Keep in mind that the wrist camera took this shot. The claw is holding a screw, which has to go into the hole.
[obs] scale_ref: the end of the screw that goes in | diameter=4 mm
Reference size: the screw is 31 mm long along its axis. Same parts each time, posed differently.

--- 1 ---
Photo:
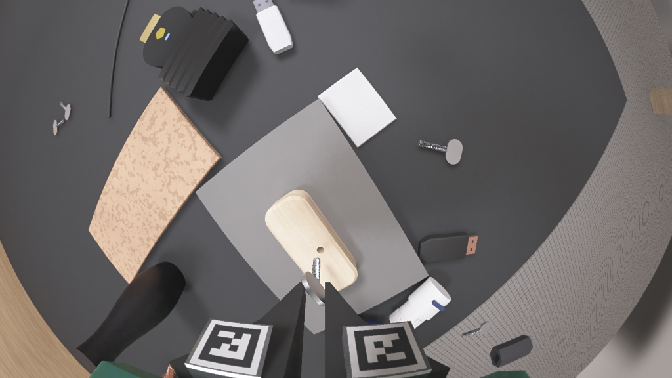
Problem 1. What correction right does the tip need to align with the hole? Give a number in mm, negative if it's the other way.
1.3

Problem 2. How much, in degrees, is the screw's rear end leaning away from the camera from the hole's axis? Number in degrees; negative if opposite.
-1

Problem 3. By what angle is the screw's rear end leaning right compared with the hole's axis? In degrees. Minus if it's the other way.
2
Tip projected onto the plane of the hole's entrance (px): x=318, y=249

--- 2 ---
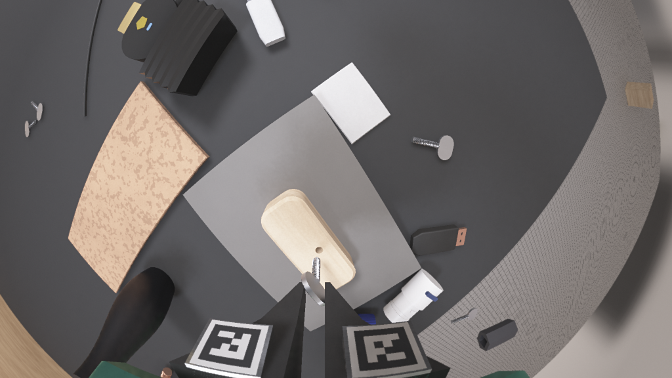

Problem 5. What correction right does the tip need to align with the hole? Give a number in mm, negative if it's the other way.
1.8

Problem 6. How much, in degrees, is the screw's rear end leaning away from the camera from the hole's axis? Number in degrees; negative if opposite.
-4

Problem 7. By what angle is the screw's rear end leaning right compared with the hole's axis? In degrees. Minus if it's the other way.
-4
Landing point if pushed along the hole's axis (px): x=315, y=250

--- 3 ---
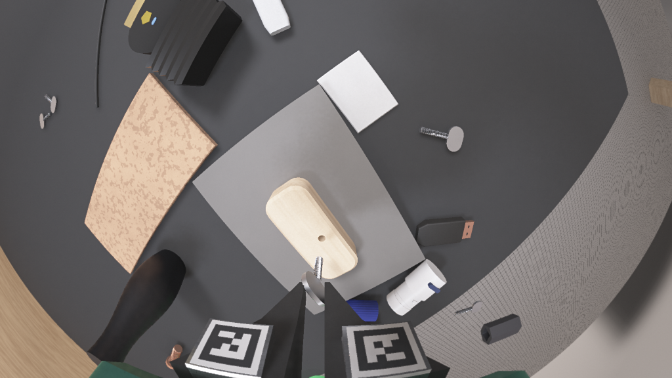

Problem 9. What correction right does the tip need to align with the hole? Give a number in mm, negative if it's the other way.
1.0

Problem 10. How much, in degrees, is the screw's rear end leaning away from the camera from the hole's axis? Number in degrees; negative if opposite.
-7

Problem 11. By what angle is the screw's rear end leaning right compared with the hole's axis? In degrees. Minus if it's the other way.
-3
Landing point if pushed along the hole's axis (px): x=319, y=242

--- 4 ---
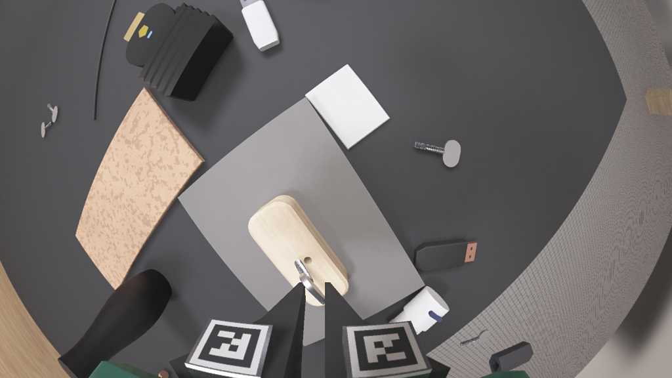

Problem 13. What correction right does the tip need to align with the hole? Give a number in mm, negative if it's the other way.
4.7

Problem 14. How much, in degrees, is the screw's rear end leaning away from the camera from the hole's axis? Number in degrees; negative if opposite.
-6

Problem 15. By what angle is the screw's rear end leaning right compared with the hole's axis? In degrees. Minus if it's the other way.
20
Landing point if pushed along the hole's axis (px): x=298, y=260
